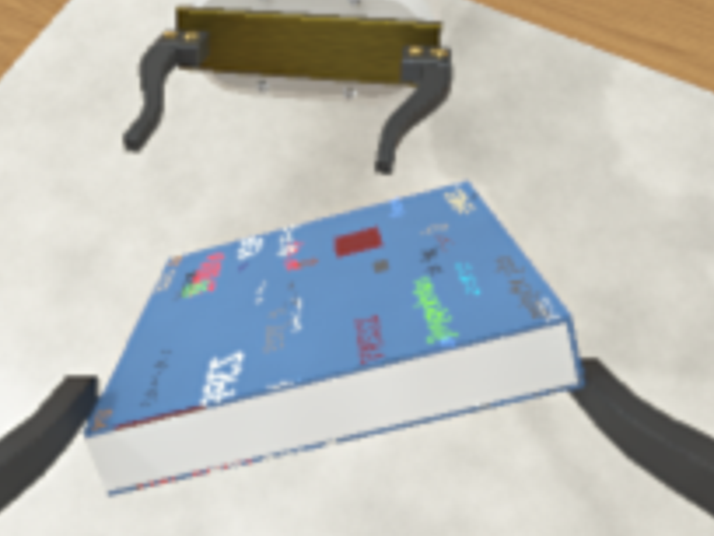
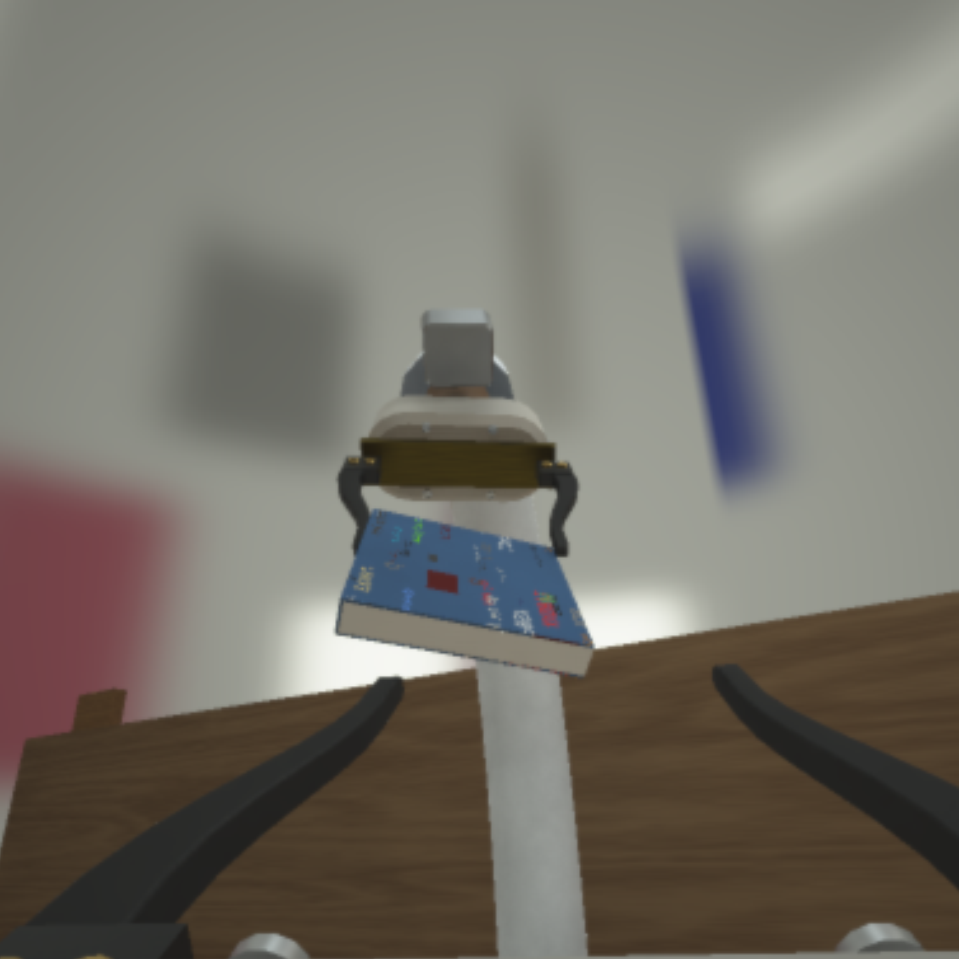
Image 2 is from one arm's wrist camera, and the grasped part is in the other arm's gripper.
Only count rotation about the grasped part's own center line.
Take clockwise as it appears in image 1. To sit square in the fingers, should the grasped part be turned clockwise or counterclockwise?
clockwise

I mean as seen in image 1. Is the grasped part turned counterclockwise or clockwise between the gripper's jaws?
counterclockwise
